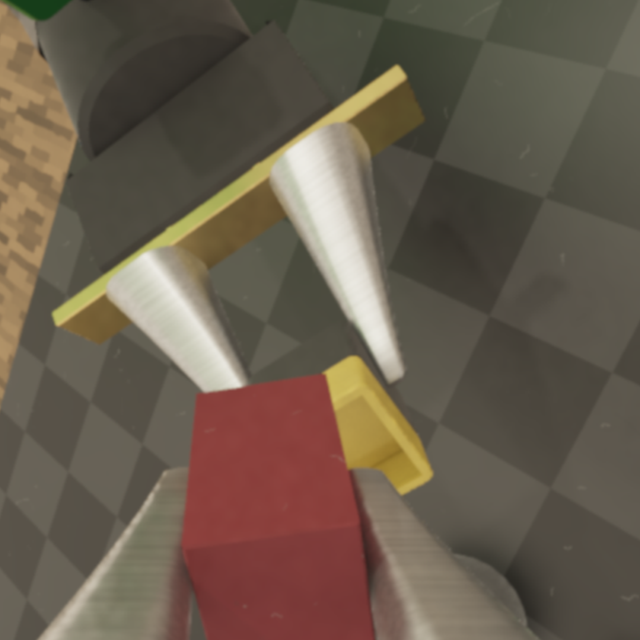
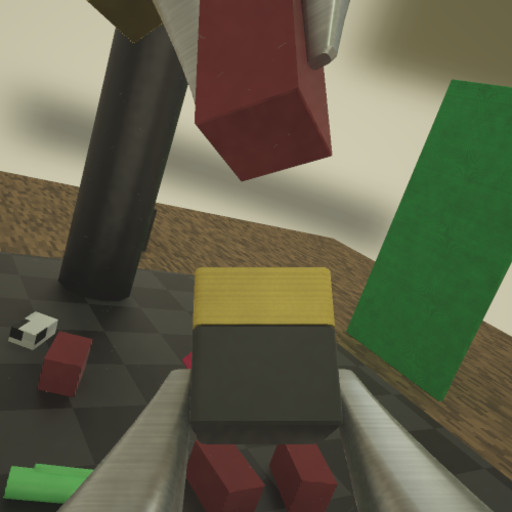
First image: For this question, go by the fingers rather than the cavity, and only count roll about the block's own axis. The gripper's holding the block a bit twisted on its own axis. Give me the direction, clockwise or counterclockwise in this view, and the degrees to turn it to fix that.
Clockwise, 10°
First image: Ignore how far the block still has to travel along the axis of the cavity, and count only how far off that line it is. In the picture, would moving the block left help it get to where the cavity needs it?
No
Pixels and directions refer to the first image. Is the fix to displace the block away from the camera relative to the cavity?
Yes
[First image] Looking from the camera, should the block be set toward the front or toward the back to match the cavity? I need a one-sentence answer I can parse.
It should be set toward the back.
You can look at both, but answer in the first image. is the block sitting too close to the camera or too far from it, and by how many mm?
too close to the camera, 28 mm
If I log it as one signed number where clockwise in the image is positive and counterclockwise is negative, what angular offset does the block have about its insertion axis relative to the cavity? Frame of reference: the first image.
26°
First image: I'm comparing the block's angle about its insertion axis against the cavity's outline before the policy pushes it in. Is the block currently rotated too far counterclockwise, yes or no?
No.
